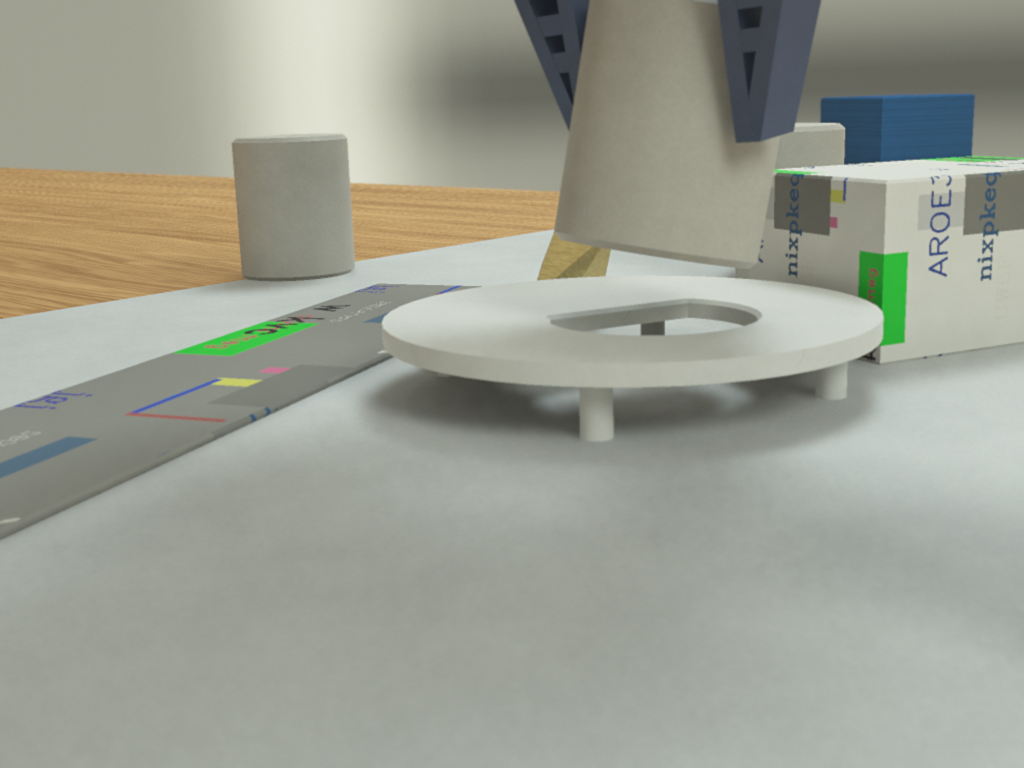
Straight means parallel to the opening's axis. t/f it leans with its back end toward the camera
false
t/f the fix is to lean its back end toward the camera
true
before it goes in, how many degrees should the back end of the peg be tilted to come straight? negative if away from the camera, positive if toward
+6°
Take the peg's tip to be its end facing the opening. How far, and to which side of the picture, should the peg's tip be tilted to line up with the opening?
10° to the right
